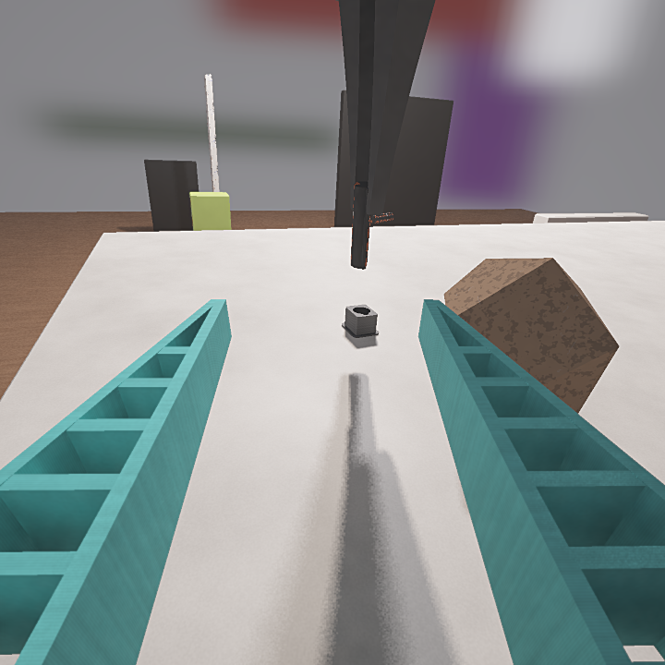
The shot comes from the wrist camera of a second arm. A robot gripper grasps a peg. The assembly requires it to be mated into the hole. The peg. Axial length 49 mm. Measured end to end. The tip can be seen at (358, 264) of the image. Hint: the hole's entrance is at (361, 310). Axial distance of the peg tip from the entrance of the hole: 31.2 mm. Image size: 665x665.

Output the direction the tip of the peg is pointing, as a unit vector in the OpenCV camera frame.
[-0.02, 0.79, 0.61]

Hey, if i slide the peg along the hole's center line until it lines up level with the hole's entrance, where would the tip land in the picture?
(354, 311)

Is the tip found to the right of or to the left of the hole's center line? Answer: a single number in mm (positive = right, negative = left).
-4.2

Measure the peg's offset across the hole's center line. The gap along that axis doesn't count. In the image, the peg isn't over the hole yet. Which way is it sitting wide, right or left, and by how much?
Left, 4.2 mm

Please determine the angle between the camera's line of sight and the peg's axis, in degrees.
62 degrees

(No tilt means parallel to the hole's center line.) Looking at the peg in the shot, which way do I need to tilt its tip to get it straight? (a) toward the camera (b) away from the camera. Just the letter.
a

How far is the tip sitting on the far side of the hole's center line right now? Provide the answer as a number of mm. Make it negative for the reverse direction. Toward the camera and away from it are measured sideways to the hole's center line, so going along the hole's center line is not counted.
-3.2

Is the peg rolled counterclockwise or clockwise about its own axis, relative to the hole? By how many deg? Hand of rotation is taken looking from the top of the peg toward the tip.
counterclockwise, 3 degrees

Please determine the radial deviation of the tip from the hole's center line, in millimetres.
5.3 mm
